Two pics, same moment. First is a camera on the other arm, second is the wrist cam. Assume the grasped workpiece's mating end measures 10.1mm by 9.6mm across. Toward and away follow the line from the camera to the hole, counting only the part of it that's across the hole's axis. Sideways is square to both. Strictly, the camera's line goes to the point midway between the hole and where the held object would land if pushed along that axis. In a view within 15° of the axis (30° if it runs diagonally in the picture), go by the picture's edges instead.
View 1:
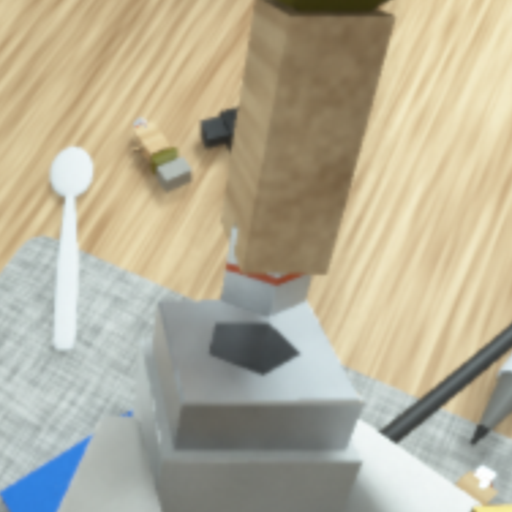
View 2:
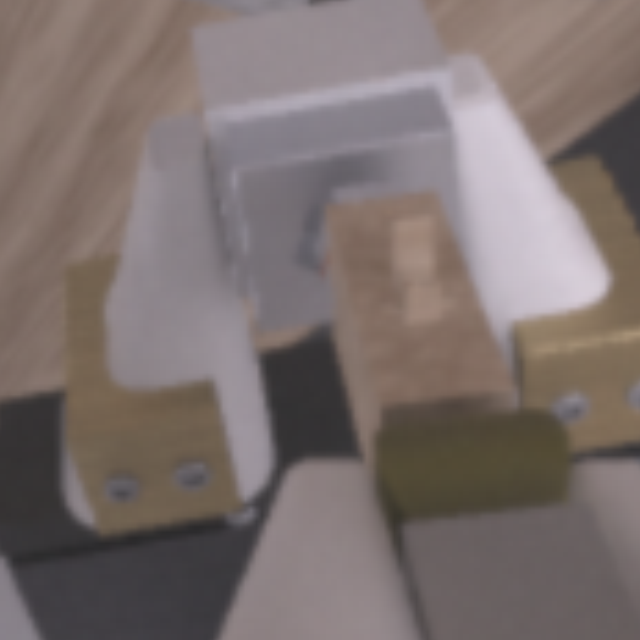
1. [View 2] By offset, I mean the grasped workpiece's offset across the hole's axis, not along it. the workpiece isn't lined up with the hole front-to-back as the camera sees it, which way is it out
forward, toward the camera
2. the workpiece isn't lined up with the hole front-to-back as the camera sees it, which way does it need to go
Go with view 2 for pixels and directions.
back, away from the camera
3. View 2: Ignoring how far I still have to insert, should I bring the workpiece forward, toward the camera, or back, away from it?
I should bring it back.
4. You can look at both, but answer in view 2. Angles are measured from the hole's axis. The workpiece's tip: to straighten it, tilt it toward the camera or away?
Toward, by 3°.
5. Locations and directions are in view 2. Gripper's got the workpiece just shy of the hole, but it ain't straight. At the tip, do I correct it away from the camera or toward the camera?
Toward
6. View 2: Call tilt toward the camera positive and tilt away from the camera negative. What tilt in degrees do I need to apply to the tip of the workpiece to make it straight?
+3°
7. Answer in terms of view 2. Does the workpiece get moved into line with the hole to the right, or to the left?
left
